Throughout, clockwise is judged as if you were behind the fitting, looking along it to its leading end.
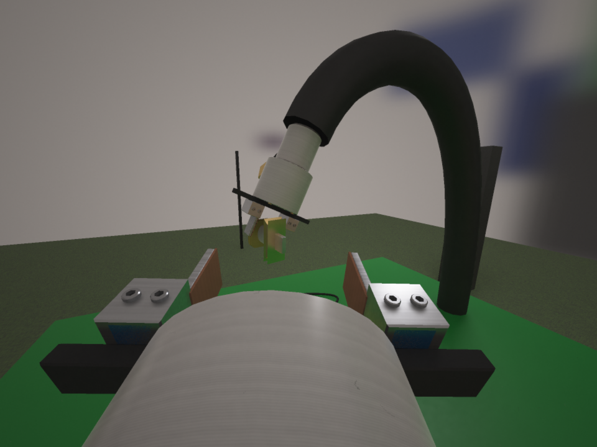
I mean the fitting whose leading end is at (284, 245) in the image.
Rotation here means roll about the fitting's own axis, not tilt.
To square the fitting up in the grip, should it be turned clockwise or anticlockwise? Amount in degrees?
Anticlockwise, 25°
